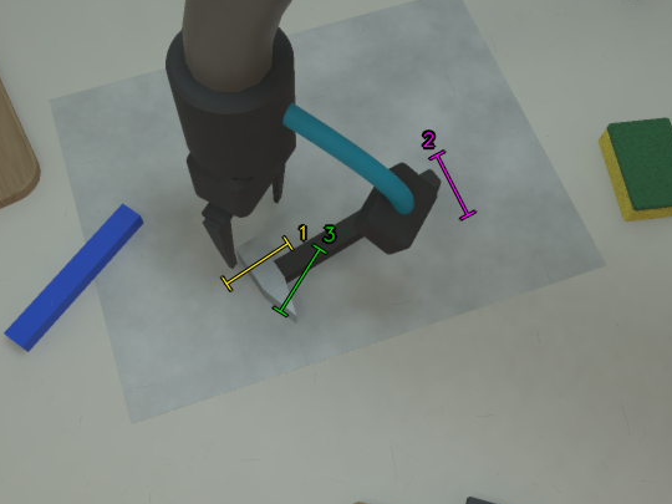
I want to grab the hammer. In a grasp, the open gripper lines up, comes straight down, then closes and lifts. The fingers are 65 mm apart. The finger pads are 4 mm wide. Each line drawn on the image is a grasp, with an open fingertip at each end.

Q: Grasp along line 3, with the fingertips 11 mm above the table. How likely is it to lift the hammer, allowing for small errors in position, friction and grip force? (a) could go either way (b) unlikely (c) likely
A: b
